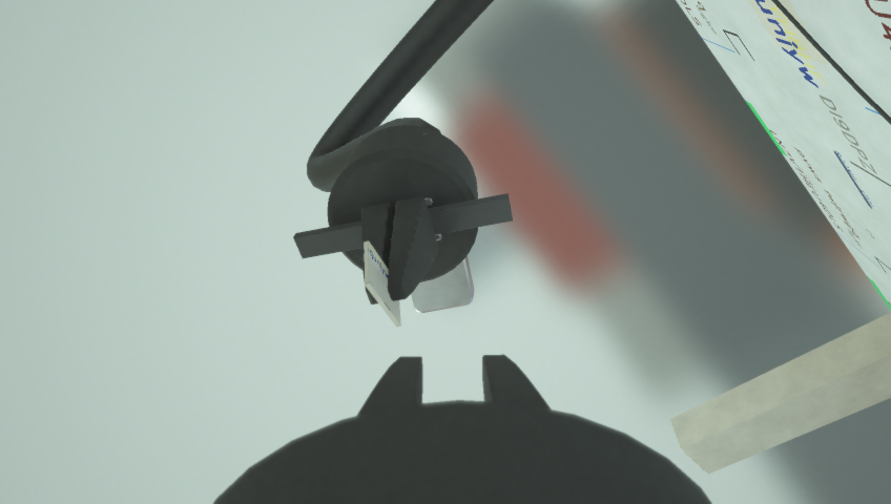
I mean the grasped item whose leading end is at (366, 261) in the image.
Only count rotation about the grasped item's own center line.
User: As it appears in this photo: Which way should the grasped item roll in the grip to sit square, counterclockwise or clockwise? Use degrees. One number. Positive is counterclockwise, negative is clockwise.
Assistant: -6
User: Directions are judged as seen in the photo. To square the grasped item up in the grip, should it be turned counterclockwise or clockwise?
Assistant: Clockwise
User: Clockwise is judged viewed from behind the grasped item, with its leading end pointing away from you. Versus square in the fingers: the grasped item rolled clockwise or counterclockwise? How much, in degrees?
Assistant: Clockwise, 6 degrees
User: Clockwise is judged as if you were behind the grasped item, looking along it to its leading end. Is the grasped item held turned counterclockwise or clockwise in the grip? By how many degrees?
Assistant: Clockwise, 6 degrees
